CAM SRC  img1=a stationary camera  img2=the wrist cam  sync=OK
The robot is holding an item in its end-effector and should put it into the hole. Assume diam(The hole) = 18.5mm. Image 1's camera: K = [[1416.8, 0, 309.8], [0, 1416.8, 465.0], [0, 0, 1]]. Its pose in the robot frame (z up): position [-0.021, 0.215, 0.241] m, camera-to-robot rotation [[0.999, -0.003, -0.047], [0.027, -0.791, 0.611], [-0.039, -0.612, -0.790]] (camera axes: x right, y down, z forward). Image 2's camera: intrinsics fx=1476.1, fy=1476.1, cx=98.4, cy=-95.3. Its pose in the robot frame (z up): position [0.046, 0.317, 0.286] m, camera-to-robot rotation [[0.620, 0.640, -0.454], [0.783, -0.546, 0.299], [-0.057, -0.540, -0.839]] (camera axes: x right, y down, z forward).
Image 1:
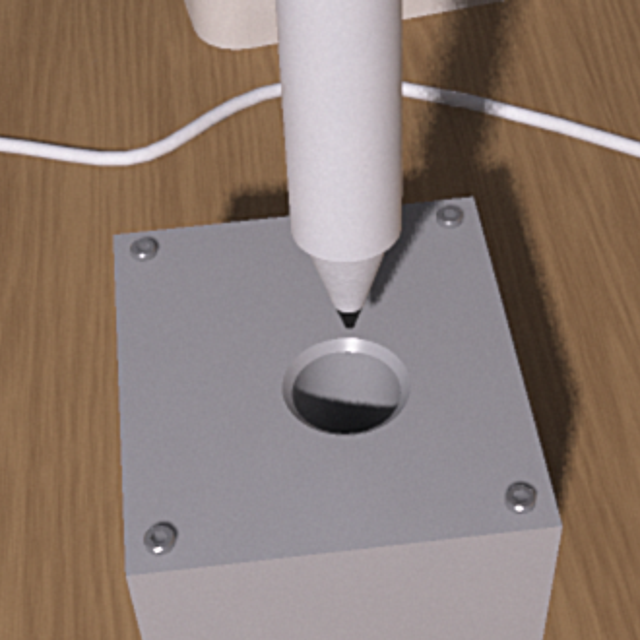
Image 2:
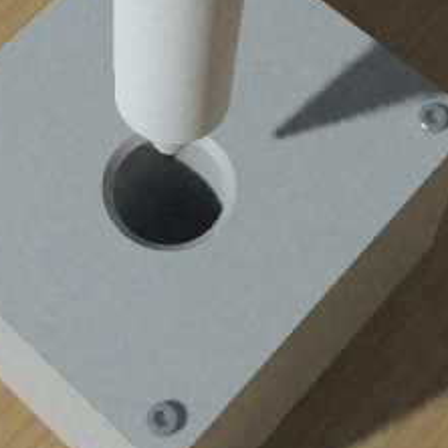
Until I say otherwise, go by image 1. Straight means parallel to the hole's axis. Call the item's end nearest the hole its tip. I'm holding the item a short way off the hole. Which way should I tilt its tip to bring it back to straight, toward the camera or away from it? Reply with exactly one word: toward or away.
away

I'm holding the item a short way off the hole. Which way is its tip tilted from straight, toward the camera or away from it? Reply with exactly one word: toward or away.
toward

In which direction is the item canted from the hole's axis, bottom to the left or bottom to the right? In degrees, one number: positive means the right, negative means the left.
0.3

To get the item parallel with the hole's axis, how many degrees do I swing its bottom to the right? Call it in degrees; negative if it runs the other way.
-0.3

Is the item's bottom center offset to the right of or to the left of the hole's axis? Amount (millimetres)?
Right, 0.8 mm

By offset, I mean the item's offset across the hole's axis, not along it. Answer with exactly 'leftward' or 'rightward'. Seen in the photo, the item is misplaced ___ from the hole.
rightward
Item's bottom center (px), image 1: [349, 325]
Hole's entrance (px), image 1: [346, 385]
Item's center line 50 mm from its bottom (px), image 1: [340, 50]
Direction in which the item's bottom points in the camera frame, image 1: [0.05, 0.66, 0.75]
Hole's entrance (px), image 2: [168, 186]
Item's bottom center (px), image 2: [169, 154]
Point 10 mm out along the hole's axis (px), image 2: [167, 162]
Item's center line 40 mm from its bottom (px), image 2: [177, 18]
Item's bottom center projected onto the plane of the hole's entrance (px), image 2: [170, 191]
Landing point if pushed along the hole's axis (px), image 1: [351, 387]
